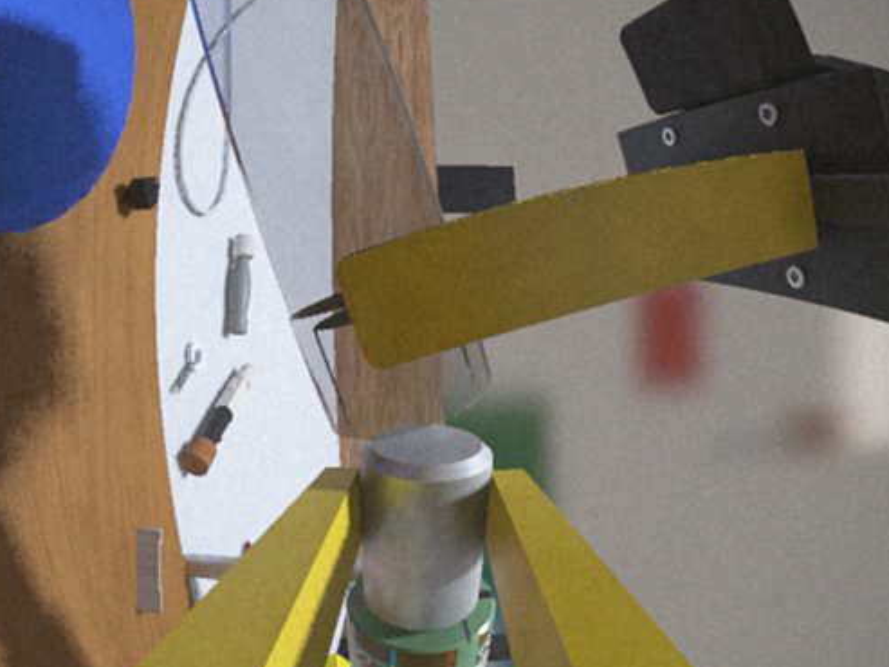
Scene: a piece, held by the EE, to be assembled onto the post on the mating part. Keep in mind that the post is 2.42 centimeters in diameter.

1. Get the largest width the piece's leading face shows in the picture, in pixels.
169 px
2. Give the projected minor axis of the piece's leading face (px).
58 px
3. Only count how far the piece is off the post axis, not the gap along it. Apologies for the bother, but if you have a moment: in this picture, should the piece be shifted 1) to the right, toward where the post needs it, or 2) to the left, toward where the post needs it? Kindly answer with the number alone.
1
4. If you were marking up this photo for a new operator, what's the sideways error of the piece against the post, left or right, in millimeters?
Left, 3.1 mm
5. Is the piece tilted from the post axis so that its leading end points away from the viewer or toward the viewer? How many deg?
Away, 6 degrees
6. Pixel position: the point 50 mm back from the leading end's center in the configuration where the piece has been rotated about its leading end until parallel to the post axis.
(415, 124)
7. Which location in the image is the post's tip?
(426, 442)
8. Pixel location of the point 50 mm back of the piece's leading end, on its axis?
(321, 132)
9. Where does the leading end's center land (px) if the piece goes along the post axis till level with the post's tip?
(409, 433)
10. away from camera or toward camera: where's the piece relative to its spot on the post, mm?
away from camera, 4.5 mm
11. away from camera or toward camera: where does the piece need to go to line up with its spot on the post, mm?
toward camera, 4.5 mm
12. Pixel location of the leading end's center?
(410, 397)
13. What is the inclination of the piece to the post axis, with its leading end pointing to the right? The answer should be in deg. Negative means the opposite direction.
+18
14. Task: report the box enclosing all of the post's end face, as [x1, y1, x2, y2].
[370, 424, 482, 465]
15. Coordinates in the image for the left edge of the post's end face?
(370, 440)
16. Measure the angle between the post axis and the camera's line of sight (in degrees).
69 degrees
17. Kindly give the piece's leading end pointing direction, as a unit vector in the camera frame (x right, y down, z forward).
[0.30, 0.90, 0.33]
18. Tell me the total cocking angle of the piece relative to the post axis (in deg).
19 degrees
